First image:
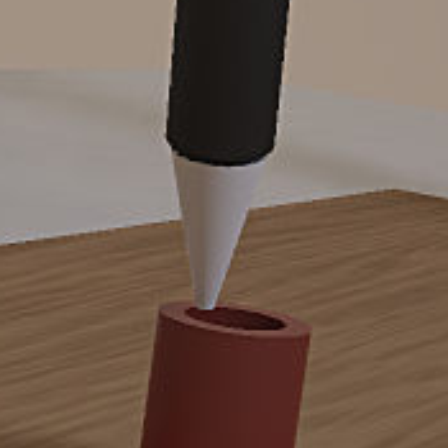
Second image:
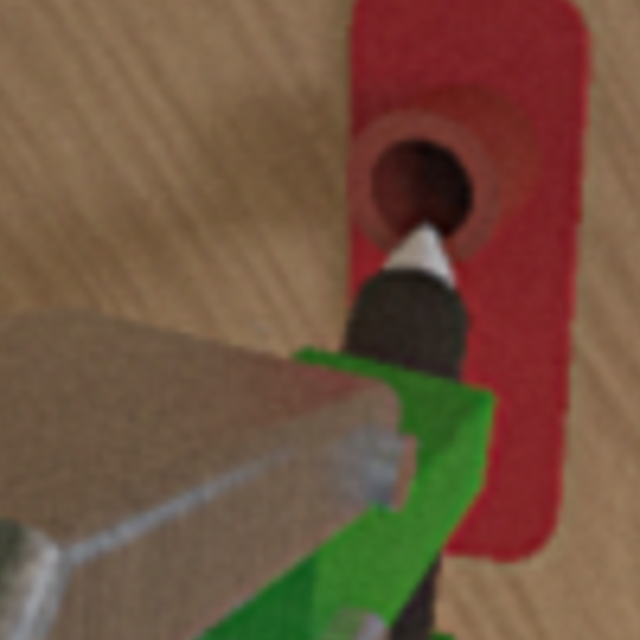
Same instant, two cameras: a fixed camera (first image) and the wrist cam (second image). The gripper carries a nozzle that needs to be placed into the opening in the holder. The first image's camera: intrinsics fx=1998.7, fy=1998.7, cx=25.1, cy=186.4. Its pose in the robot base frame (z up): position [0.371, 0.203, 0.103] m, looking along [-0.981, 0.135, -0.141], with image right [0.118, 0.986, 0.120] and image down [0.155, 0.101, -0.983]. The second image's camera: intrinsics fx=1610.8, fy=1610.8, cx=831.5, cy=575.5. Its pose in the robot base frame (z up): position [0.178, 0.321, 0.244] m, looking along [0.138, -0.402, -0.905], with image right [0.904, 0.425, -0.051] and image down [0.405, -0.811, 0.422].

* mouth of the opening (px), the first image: (234, 318)
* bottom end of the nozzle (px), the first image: (204, 305)
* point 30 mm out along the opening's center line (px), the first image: (269, 69)
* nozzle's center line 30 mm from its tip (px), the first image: (226, 64)
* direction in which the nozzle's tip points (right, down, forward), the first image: [-0.05, 0.92, 0.38]
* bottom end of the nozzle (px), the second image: (425, 237)
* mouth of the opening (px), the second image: (422, 190)
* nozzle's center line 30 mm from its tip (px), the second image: (403, 359)
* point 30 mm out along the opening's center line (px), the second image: (337, 252)
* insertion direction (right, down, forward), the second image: [0.05, -0.42, 0.90]
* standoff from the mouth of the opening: 0.0016 m
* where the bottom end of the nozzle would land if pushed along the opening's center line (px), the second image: (429, 234)
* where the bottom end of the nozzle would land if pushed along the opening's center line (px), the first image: (203, 319)
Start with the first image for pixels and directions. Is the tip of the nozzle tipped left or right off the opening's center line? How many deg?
right, 2°
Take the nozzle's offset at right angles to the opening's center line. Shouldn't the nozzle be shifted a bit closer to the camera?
No
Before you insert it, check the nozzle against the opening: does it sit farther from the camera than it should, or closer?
Closer
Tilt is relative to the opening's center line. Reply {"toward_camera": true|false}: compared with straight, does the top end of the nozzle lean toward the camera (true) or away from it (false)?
{"toward_camera": true}
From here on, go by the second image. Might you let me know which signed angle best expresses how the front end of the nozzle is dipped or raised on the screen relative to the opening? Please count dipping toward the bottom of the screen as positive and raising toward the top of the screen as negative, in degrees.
-11°
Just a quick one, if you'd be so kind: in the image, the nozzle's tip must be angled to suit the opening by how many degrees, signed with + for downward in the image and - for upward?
+11°
